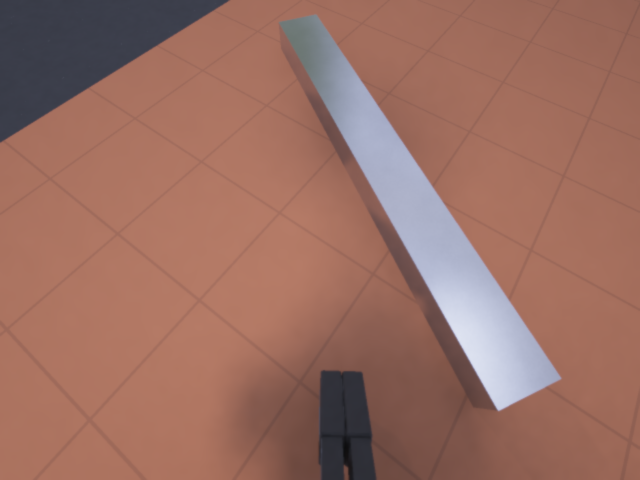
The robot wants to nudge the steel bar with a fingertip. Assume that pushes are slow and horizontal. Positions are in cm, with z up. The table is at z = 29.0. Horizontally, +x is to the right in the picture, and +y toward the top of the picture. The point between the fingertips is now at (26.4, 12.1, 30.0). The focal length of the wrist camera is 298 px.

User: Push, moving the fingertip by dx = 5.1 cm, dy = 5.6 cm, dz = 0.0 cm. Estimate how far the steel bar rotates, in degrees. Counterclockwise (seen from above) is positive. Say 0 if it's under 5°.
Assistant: 12

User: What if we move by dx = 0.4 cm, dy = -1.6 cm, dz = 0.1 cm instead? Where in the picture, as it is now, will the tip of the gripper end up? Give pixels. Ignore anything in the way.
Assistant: (353, 435)
